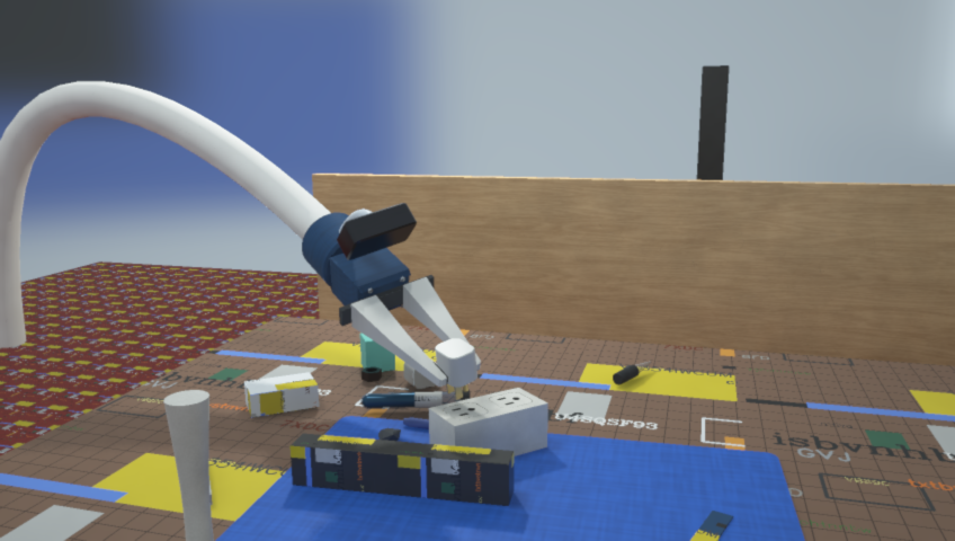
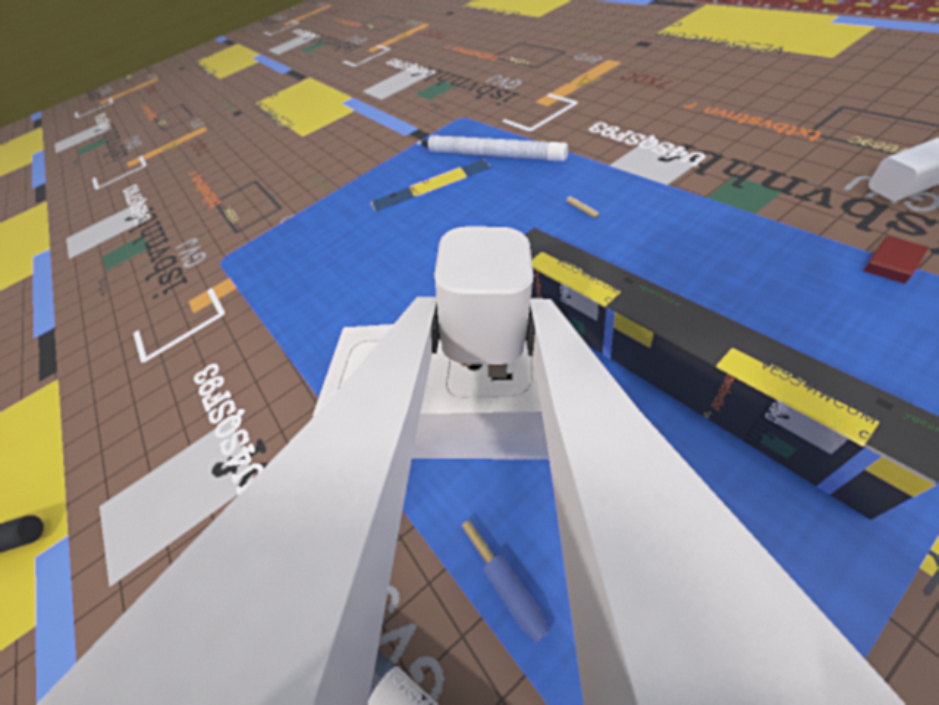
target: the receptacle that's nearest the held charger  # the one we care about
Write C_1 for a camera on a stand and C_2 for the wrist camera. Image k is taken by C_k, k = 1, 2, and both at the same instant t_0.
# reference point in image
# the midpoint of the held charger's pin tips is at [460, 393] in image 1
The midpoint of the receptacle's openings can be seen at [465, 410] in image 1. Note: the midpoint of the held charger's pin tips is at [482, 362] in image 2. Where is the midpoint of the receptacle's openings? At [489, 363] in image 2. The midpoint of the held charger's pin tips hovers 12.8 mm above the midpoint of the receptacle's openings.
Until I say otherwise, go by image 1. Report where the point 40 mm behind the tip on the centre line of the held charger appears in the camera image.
[455, 351]
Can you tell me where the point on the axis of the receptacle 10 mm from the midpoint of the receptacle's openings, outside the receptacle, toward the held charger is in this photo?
[465, 399]
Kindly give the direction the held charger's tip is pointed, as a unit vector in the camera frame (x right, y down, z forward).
[0.10, 0.91, 0.39]
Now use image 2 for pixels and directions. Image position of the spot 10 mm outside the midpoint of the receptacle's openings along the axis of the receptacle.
[485, 347]
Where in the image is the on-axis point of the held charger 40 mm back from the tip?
[484, 267]
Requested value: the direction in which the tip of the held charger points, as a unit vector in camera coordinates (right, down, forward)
[0.00, 0.69, 0.73]
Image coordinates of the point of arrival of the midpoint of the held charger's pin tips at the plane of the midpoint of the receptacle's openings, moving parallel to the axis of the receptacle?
[488, 382]
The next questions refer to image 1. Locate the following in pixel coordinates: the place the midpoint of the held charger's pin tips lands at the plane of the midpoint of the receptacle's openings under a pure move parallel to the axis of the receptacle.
[460, 407]
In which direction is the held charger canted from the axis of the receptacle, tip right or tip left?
Right
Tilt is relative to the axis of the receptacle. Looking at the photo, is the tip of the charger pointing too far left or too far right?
It's pointing too far right.
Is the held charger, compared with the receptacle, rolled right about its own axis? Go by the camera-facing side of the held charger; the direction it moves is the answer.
Yes
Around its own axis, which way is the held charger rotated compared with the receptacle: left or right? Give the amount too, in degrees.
Right, 4°
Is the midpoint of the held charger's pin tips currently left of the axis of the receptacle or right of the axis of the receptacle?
Left
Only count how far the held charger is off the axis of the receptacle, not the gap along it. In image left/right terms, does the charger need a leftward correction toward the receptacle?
No
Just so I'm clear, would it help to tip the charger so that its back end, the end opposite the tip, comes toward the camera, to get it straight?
No
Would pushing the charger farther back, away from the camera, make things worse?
Yes
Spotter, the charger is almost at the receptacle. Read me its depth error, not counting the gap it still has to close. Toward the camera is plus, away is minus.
-8 mm
